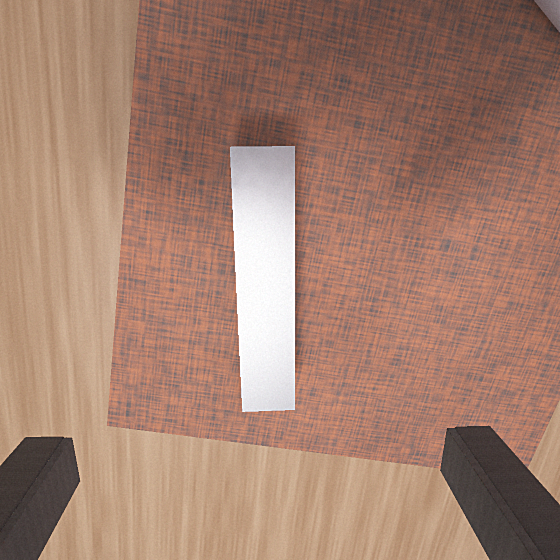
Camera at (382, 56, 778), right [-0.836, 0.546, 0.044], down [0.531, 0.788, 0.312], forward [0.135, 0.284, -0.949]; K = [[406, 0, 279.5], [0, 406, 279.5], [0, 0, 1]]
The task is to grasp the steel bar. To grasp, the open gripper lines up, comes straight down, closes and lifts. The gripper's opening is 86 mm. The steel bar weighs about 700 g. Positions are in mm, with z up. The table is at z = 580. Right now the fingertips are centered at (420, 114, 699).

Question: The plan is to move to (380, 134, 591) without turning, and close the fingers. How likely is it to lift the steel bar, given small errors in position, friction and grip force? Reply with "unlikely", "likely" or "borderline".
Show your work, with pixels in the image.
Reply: Open fingertips: (265, 286) and (439, 284)
Their height above the table: 11 mm
Way in: a finger hits the steel bar at (262, 310).
Answer: unlikely

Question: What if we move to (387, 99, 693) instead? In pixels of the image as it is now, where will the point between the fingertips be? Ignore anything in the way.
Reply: (347, 322)

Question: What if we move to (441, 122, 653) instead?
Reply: (226, 405)

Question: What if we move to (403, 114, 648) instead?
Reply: (301, 326)

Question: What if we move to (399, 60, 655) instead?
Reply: (220, 193)
